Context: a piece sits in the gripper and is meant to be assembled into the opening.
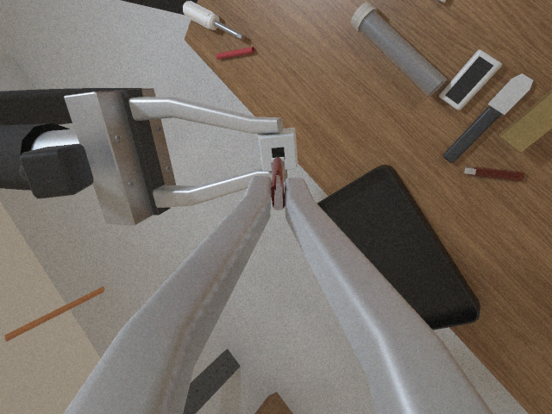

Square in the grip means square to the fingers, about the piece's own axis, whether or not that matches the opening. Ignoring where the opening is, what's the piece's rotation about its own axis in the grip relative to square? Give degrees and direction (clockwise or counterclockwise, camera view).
9° counterclockwise
